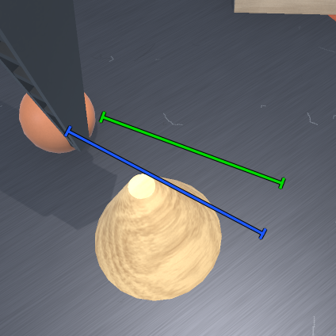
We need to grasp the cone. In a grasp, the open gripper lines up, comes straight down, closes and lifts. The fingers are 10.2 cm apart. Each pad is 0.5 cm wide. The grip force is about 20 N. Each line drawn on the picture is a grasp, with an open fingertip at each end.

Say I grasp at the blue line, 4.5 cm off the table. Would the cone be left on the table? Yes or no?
Yes
